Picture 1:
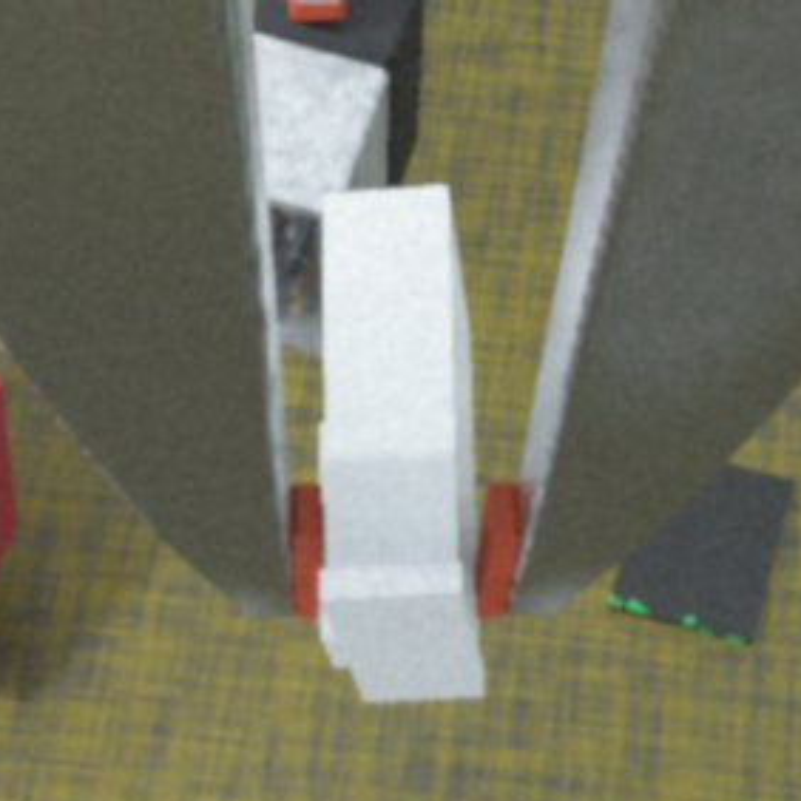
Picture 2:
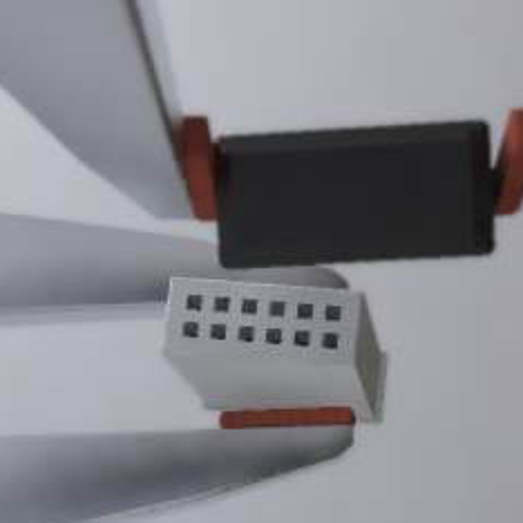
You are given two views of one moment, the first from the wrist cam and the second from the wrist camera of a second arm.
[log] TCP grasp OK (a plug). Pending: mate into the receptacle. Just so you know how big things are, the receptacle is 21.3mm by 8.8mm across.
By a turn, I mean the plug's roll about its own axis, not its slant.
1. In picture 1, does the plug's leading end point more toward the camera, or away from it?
Away

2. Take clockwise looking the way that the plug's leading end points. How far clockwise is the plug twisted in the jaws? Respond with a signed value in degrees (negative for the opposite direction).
-7

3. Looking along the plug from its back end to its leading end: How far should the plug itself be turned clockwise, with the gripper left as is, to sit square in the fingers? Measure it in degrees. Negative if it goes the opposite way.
7

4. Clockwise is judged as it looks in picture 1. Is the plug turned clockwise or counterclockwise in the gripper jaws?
Counterclockwise
